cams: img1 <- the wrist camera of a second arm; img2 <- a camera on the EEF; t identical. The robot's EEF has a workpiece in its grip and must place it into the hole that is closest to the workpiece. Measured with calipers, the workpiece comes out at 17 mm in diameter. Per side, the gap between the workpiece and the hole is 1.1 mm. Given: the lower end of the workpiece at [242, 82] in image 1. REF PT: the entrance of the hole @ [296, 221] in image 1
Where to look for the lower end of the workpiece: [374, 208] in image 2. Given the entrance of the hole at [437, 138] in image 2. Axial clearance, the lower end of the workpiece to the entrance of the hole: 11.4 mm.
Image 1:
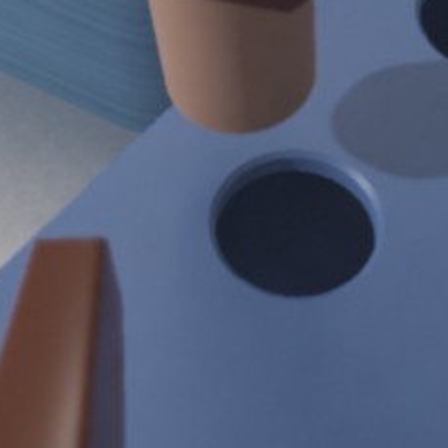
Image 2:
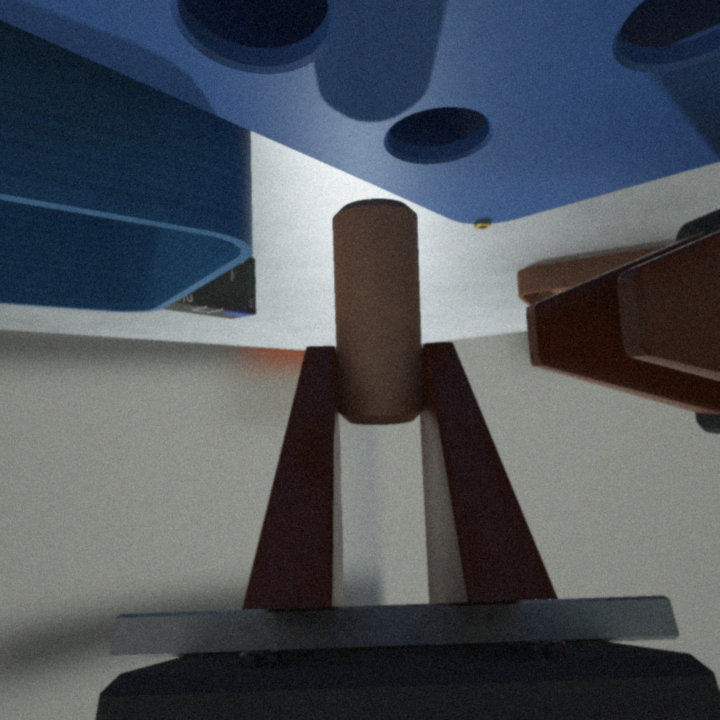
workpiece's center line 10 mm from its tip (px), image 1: [235, 25]
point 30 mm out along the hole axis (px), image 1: [311, 59]
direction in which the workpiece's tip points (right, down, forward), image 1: [0.06, 0.48, 0.88]
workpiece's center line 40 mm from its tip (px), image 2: [380, 409]
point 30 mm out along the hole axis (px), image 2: [445, 293]
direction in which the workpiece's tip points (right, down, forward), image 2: [-0.03, -1.00, 0.00]
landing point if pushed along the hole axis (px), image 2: [372, 153]
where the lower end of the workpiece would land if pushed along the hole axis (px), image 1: [241, 140]
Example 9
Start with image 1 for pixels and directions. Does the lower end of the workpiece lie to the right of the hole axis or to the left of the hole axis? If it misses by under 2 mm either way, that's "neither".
left
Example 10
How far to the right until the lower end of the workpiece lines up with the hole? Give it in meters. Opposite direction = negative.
0.007
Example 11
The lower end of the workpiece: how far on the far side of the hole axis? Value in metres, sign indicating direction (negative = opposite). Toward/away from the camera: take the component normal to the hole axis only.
0.011
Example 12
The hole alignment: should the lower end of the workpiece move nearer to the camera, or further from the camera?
nearer
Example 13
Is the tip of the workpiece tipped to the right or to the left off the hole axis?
right
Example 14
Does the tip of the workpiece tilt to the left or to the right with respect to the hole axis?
right
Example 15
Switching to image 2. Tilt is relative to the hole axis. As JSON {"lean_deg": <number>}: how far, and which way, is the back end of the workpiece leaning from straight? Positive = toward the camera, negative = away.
{"lean_deg": -5}
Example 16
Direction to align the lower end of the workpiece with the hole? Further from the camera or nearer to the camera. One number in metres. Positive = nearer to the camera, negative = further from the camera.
0.004
